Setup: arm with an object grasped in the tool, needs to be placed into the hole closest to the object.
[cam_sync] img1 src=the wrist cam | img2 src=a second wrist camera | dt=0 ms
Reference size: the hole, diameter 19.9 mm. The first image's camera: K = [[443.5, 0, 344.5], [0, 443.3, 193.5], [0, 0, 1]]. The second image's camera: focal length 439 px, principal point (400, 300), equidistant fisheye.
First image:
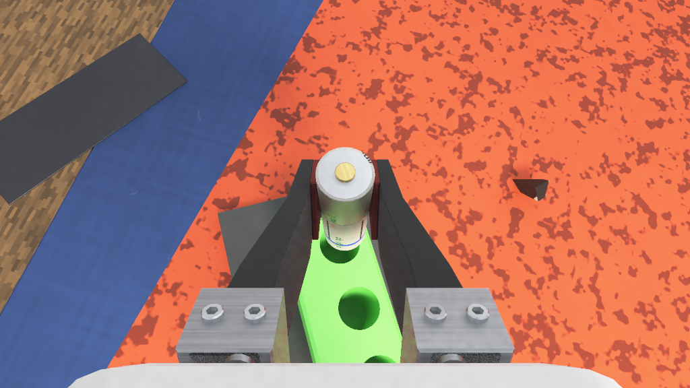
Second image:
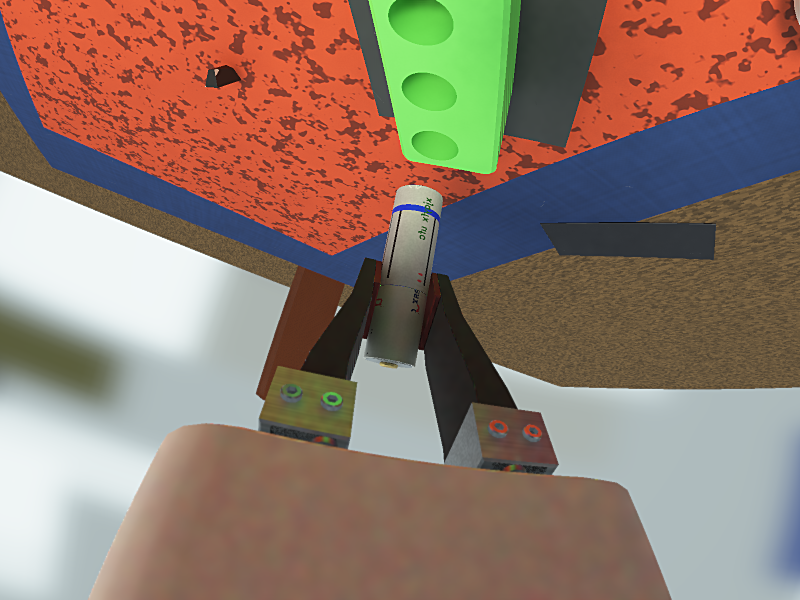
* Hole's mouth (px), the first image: (339, 243)
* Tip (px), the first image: (344, 230)
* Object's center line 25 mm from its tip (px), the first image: (344, 213)
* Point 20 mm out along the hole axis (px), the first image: (343, 233)
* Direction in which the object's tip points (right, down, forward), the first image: [0.00, 0.35, 0.94]
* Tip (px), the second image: (419, 195)
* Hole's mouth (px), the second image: (434, 146)
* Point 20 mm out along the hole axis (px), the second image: (422, 185)
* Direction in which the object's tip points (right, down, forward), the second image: [0.18, -0.96, 0.24]
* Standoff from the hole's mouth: 24.6 mm
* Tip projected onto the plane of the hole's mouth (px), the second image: (434, 146)
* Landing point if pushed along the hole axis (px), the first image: (339, 243)

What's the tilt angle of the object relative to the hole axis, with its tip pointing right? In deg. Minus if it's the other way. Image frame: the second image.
-6

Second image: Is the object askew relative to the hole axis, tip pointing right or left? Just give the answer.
Left

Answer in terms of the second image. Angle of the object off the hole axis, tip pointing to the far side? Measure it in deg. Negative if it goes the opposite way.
-1

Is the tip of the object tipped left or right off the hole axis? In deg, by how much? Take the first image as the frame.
6° right

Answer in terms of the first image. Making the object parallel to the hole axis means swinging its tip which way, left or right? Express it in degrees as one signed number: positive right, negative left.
-6
